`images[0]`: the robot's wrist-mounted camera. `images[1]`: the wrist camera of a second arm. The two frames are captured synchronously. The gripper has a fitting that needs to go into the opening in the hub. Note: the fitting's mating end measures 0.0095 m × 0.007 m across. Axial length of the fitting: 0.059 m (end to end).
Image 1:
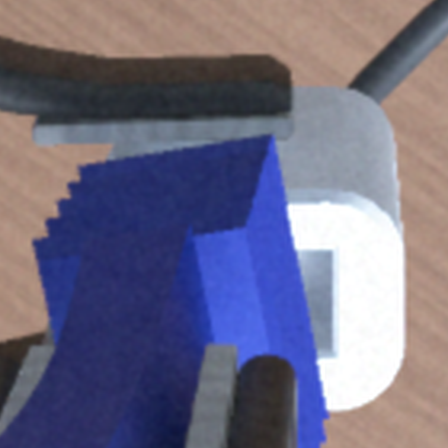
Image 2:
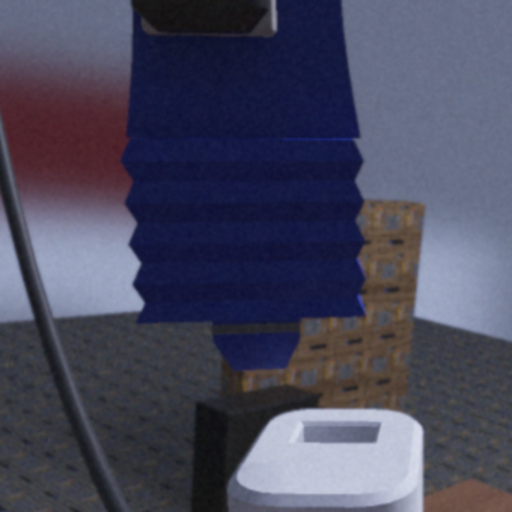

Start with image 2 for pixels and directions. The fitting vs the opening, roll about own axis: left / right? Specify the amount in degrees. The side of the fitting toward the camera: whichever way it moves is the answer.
right, 10°
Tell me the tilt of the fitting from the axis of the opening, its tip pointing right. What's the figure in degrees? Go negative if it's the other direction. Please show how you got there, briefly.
Tip at (260, 364)
30 mm back along its center line: (246, 96)
If it were straight, that would be at (248, 97)
The difference has a component of 1.7 px left
At about 9.54 px/mm, that's 1.7 / 9.54 = 0.2 mm
Its back end leans asin(0.2 / 30) = 0° that way
Answer: 0
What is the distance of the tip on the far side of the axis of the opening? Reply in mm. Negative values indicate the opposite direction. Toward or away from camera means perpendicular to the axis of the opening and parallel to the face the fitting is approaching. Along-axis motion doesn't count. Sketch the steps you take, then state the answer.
Image 2: tip at (260, 364), opening at (336, 431)
Image 1: tip at (215, 260), opening at (292, 302)
Let g be the gap along the axis, d the offset away from image 2's camera, and s the offset to the right in image 2
s ≈ -8.8 mm
In image 2 it looks 8.1 mm out along the axis: 0.94 g + 0.34 d + 0.01 s = 8.1
In image 1 it looks -6.7 mm across the axis (right is positive): 0.96 d + 0.27 s = -6.7
Solving: g = 10.3 mm, d = -4.5 mm
Answer: -4.5
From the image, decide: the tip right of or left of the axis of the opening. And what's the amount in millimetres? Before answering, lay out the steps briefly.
Tip at (260, 364), opening at (336, 431)
Gap along the axis ≈ 10.4 mm
Pushed straight in, it lands at (264, 447)
Its miss has a component of 72.8 px left
Scale that way ≈ 8.24 px/mm
Offset = 72.8 / 8.24 = 8.8 mm
Answer: left, 8.8 mm
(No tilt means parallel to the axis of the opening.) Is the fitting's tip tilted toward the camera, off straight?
No.
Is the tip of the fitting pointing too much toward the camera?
No
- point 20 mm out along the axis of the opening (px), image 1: (283, 400)
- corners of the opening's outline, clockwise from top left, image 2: (303, 421), (377, 422), (372, 442), (293, 441)
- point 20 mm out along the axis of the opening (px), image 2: (333, 275)
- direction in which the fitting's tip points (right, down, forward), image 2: [-0.01, 0.96, 0.28]
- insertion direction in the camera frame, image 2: [-0.01, 0.97, 0.24]
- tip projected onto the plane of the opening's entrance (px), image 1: (224, 218)
